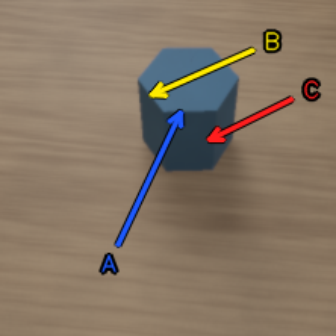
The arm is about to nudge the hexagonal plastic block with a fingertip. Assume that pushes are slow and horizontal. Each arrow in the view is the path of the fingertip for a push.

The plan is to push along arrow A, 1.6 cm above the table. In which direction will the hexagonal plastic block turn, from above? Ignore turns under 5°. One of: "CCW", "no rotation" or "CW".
CW
